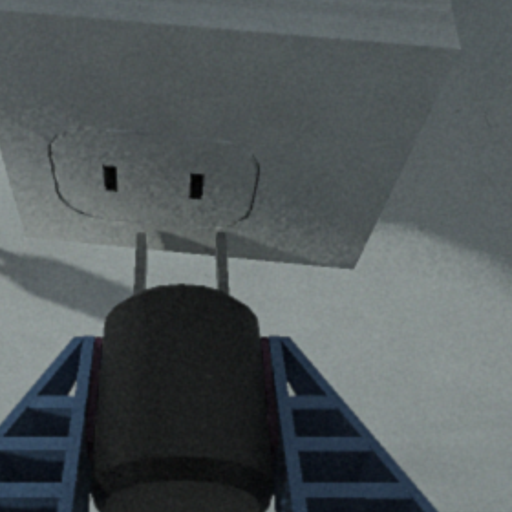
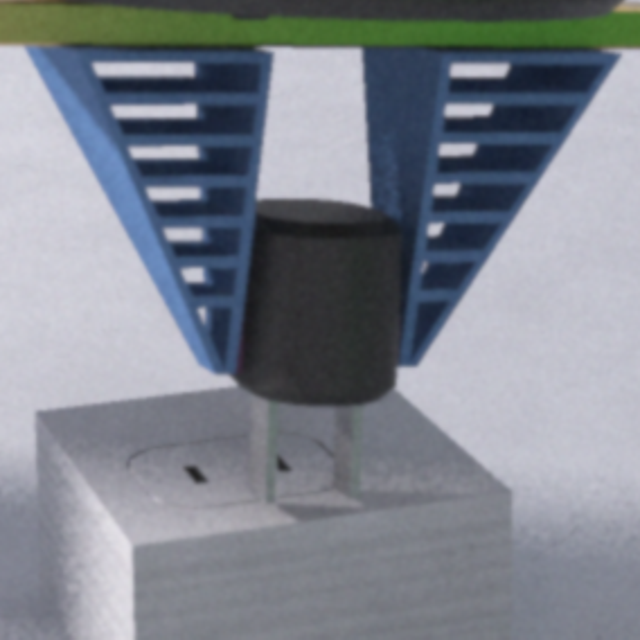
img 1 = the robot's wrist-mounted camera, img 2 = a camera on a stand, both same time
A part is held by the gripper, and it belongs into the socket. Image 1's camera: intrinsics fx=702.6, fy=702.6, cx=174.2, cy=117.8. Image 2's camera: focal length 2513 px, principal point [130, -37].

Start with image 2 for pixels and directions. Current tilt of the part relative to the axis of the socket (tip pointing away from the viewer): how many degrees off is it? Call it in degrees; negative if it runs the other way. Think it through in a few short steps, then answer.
If it were straight, the part would be seen about 67° from end-on
It's seen about 76° from end-on
Its back end leans 76 - 67 = 9° away from the viewer, so its tip points toward the viewer
Answer: -9

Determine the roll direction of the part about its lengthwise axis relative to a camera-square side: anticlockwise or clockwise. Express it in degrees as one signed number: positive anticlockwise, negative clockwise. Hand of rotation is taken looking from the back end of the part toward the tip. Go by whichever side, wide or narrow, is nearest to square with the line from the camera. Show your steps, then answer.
Across its tip, its midline runs from [256, 499] to [350, 494]
Square to the camera, that would run from [253, 494] to [355, 499]
So it's rolled about 23° anticlockwise
Answer: 23

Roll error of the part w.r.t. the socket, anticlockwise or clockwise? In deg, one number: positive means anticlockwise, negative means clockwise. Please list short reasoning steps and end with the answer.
Across its tip, its midline runs from [256, 499] to [350, 494]
Matched to the socket, that would run from [256, 498] to [351, 494]
So it's rolled about 2° anticlockwise
Answer: 2

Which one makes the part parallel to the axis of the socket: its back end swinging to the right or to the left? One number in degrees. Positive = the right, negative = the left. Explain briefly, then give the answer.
Tip at [304, 496]
30 mm back along its center line: [311, 283]
If it were straight, that would be at [302, 290]
The difference has a component of 9.5 px to the right
At about 7.25 px/mm, that's 9.5 / 7.25 = 1.3 mm
Its back end leans asin(1.3 / 30) = 2° that way, so its tip points to the left
Answer: -2

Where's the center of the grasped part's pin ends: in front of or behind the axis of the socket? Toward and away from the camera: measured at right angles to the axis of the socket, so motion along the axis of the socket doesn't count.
in front

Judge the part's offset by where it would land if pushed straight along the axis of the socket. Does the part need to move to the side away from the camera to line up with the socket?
Yes
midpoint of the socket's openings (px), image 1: [153, 182]
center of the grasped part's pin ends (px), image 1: [181, 242]
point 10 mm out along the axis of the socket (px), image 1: [144, 243]
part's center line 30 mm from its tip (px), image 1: [181, 429]
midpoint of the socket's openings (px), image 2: [237, 468]
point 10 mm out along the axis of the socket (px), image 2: [236, 403]
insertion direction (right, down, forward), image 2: [0.02, 0.98, 0.19]
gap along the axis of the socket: 1.1 mm
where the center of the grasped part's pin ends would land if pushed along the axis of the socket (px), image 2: [304, 504]
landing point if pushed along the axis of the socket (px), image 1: [181, 236]
